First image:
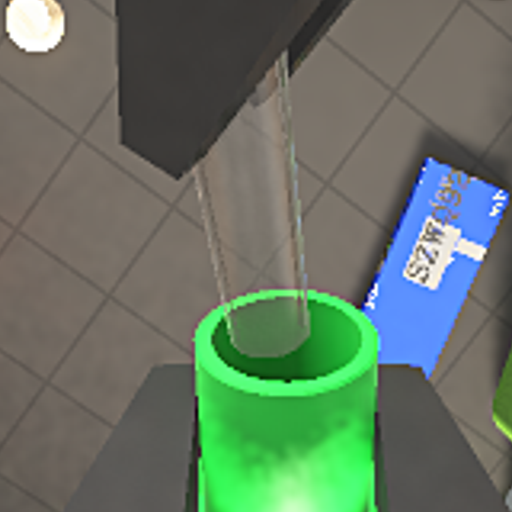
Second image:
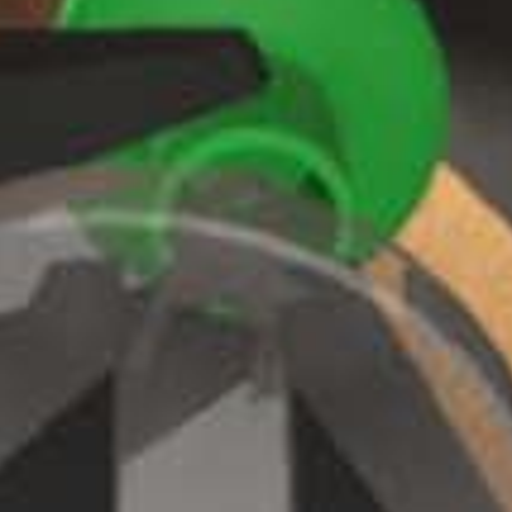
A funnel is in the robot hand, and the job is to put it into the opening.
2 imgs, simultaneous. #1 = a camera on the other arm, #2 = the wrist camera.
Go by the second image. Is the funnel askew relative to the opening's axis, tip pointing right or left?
right
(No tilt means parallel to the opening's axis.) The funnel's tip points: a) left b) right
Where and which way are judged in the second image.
b
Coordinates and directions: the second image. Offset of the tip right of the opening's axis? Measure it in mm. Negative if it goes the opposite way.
-1
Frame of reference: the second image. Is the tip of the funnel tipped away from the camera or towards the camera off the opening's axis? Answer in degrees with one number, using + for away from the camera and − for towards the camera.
+5
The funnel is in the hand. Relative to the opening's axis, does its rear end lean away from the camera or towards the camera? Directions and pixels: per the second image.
towards
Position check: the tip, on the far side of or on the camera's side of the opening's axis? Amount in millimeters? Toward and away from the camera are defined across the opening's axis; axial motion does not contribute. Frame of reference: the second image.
2 mm to the camera's side
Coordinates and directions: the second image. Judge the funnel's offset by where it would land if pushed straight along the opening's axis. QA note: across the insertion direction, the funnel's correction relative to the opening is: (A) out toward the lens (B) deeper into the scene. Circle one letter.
B
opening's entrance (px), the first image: (286, 337)
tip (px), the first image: (269, 332)
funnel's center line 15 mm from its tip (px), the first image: (254, 229)
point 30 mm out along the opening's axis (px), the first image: (286, 105)
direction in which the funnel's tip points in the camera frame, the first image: [0.11, 0.76, 0.64]
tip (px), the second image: (244, 214)
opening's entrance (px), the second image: (253, 227)
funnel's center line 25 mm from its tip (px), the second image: (224, 289)
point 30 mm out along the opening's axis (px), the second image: (263, 345)
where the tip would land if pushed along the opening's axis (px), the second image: (244, 211)
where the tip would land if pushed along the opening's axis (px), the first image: (269, 337)
